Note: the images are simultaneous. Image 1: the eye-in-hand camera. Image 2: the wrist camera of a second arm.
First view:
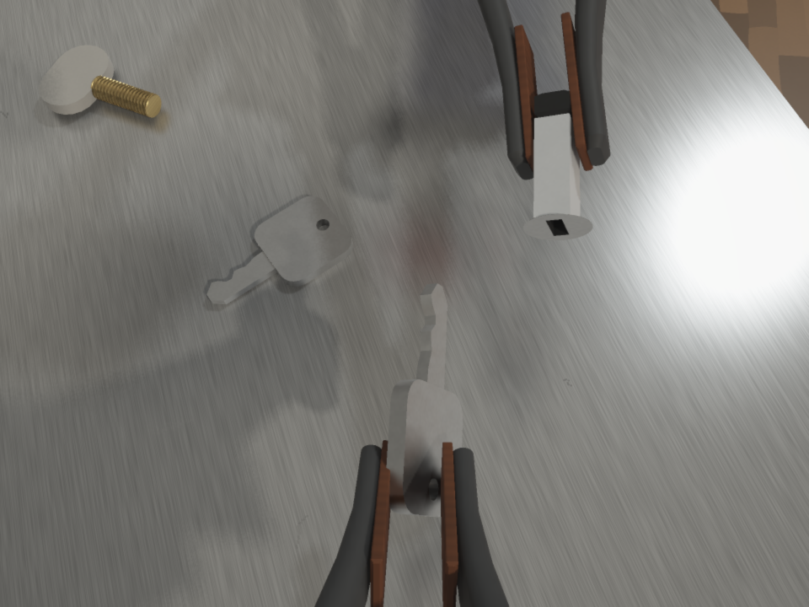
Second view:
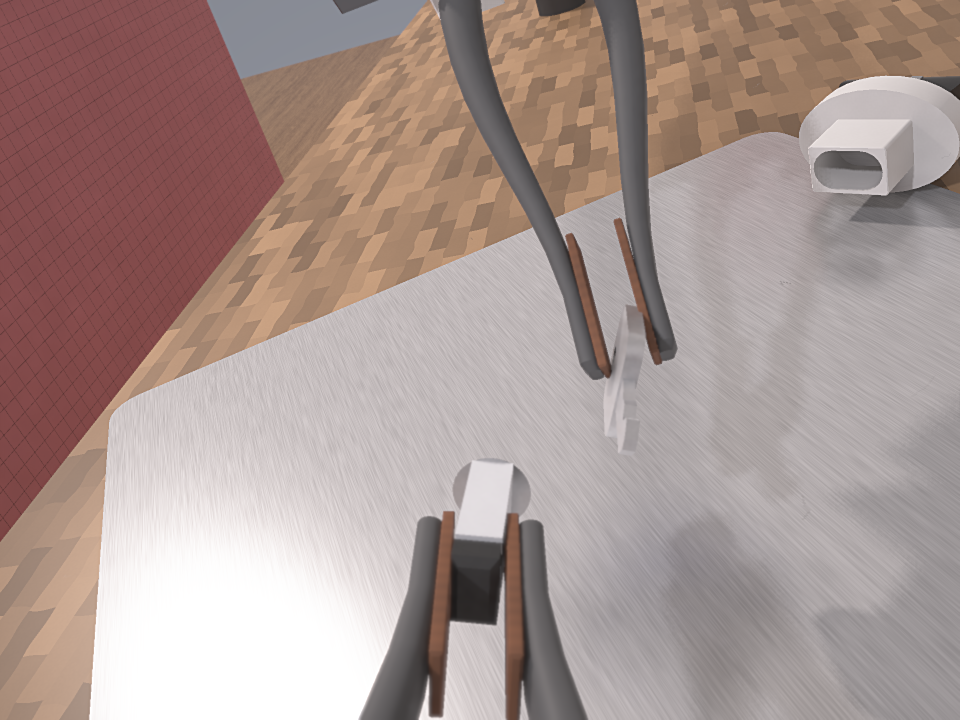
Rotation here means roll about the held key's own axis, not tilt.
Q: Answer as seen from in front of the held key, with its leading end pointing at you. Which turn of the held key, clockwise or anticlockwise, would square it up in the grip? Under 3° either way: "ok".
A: Anticlockwise
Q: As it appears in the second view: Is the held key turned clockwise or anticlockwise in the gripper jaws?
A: Clockwise
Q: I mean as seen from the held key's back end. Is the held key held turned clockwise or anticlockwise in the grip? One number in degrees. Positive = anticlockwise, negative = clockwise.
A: 28
